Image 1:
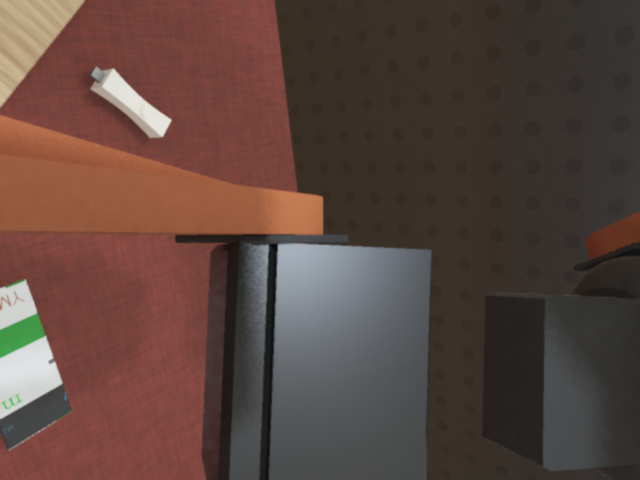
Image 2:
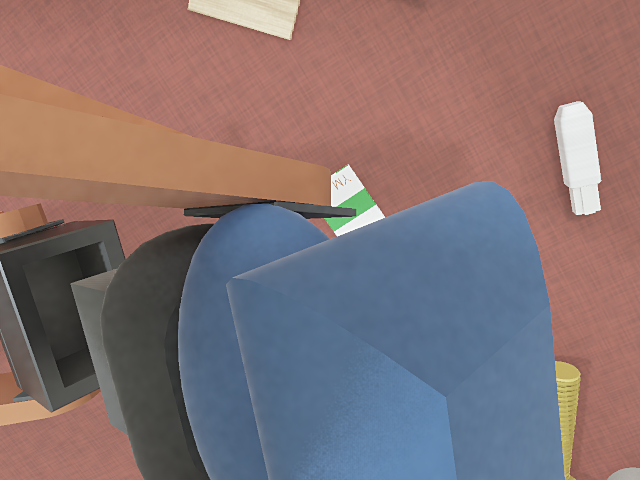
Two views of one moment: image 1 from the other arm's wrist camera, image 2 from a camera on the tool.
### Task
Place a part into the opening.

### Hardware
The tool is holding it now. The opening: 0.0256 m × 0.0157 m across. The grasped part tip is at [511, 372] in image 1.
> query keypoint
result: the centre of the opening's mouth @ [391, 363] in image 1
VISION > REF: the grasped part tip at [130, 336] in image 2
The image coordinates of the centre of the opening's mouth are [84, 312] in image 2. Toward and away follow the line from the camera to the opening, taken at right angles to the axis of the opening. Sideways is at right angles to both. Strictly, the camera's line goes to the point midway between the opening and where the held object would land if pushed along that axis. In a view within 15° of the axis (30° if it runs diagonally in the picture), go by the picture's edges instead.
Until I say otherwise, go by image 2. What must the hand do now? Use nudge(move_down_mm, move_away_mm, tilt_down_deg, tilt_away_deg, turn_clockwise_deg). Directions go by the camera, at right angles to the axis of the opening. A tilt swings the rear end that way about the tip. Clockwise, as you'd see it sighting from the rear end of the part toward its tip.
nudge(-1.5, -1.2, 0, -1, -2)
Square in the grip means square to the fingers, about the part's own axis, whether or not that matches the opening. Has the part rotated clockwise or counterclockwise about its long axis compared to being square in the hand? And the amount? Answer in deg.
Counterclockwise, 16.5°
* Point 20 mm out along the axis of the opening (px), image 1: [508, 360]
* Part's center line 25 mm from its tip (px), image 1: [633, 371]
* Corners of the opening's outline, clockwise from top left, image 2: [22, 265], [103, 240], [137, 353], [64, 388]
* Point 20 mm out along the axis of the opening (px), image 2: [126, 325]
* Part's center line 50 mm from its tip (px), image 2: [341, 411]
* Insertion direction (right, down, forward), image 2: [-0.69, -0.01, 0.72]
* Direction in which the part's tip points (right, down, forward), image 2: [-0.70, -0.03, 0.71]
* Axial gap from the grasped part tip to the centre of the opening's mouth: 20.6 mm
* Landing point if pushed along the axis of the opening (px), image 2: [86, 321]
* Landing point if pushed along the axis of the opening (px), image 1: [391, 376]
